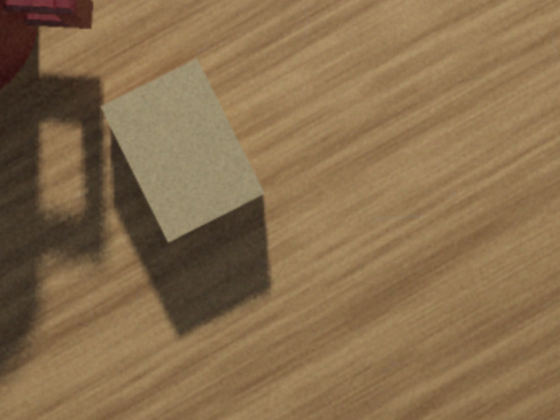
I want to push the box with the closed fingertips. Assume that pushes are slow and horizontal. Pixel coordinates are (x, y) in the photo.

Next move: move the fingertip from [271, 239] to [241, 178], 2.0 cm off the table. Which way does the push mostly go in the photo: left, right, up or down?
up

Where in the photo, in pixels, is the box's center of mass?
[184, 150]

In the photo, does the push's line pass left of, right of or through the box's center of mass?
Right of it

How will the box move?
It slides, and turns counterclockwise by about 10° (seen from above).
